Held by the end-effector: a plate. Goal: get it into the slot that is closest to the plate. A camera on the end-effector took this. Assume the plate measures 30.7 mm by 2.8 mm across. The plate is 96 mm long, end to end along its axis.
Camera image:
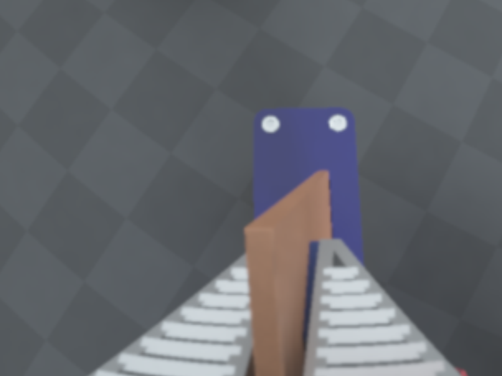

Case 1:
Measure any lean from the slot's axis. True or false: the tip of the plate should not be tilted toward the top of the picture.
True

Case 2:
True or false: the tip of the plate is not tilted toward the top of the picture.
False

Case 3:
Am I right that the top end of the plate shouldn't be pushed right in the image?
No

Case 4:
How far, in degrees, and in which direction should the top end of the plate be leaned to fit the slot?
5° to the right

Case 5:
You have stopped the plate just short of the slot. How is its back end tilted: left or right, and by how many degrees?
Left, 5°

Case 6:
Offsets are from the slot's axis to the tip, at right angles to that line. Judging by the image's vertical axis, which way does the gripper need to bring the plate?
Down

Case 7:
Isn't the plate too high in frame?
Yes
